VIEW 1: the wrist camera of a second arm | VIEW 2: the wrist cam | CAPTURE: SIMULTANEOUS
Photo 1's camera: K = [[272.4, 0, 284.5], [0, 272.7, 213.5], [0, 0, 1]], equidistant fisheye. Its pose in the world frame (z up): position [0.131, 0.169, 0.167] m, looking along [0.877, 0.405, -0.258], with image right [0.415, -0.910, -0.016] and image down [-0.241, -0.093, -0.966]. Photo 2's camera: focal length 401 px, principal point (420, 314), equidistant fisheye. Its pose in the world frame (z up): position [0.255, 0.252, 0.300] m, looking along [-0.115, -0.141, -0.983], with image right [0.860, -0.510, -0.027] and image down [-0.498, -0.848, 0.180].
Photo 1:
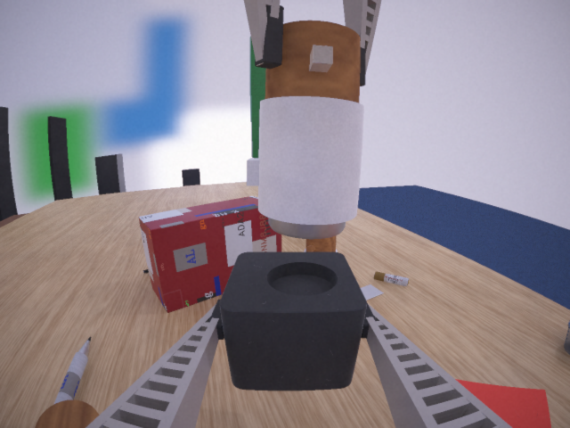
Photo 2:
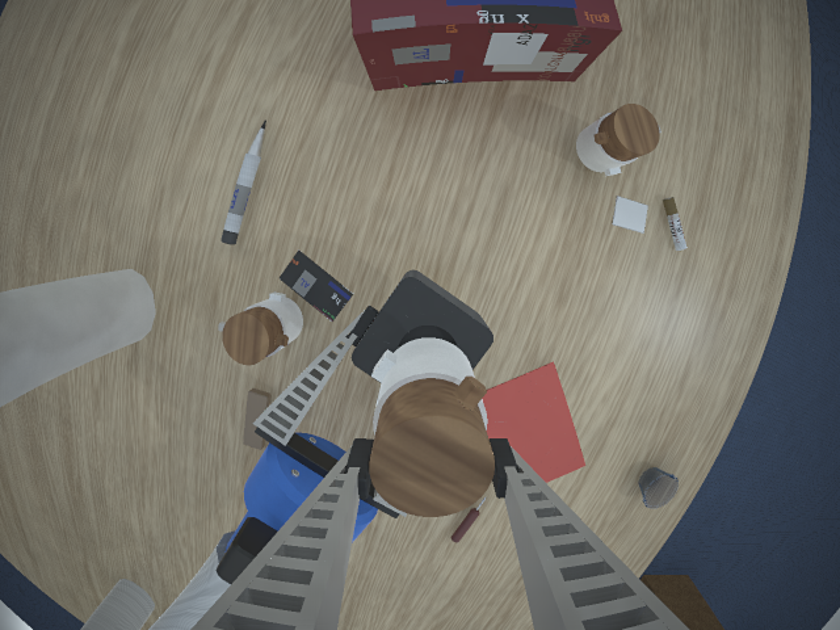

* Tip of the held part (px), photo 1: (306, 225)
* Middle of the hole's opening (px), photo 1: (302, 277)
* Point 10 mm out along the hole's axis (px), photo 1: (302, 255)
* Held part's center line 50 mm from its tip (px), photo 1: (312, 93)
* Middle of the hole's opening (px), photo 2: (427, 355)
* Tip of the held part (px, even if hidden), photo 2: (428, 374)
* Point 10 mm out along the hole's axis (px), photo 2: (427, 361)
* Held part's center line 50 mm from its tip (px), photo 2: (430, 431)
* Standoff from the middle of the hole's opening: 23 mm
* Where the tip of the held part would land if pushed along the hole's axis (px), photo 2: (427, 359)
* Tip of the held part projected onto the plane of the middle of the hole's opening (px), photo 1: (305, 278)
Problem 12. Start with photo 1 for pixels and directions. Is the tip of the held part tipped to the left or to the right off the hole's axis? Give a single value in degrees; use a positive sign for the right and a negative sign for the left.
-2
